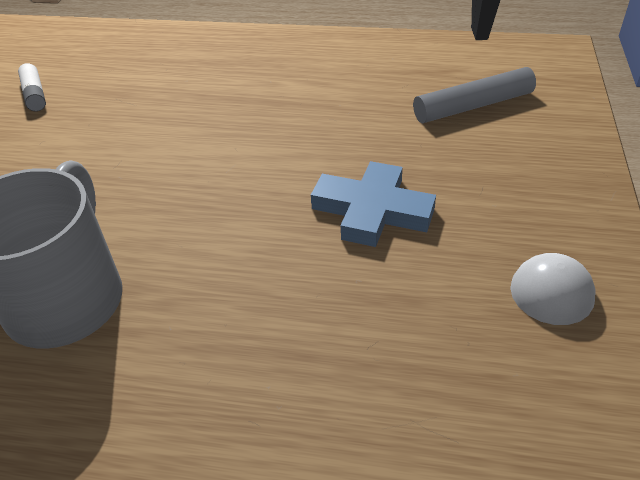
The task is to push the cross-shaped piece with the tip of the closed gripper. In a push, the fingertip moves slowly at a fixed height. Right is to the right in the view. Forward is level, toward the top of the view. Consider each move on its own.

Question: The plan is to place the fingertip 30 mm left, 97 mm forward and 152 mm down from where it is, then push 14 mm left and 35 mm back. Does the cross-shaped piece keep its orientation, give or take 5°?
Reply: Yes

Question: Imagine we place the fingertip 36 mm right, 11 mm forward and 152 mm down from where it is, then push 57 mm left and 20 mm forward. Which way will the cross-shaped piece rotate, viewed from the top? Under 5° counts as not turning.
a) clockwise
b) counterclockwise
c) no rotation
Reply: c

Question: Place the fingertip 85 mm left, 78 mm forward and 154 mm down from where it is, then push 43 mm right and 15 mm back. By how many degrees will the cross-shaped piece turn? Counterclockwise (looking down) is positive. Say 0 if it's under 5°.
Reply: -20

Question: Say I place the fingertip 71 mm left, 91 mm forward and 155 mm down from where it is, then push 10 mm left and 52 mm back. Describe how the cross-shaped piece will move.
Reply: It slides, and turns counterclockwise by about 35° (seen from above).

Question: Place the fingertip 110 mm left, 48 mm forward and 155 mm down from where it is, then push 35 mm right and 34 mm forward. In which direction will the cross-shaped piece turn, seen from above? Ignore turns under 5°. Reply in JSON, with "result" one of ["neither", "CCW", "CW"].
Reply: {"result": "CW"}

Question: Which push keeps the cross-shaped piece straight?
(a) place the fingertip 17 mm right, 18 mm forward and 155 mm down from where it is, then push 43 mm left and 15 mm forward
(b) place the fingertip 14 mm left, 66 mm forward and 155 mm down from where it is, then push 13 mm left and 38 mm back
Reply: (a)

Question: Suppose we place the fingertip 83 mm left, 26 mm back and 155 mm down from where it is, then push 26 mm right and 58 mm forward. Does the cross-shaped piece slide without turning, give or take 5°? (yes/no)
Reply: yes

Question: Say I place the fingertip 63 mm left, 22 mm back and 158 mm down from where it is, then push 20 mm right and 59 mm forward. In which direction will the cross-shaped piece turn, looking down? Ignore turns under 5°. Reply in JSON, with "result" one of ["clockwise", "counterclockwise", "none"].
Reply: {"result": "counterclockwise"}

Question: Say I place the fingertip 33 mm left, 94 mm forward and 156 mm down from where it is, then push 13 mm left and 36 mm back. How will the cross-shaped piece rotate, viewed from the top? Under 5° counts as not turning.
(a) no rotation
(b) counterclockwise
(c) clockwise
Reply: a

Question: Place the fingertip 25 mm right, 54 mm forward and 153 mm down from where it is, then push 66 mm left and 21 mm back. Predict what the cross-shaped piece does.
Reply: It slides, and turns clockwise by about 20° (seen from above).
